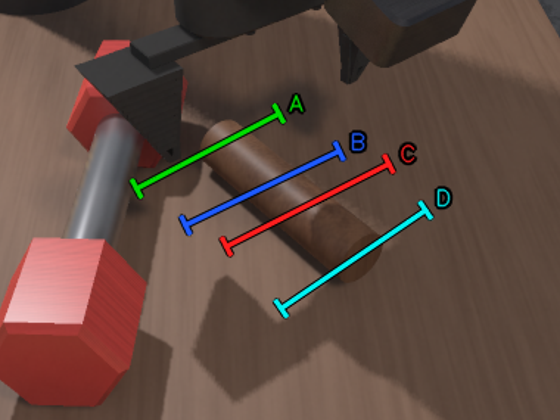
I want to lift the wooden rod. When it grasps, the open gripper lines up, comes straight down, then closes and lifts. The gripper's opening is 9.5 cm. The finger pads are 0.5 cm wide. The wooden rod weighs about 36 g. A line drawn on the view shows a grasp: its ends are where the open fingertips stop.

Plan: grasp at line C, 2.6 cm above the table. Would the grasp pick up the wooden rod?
No.
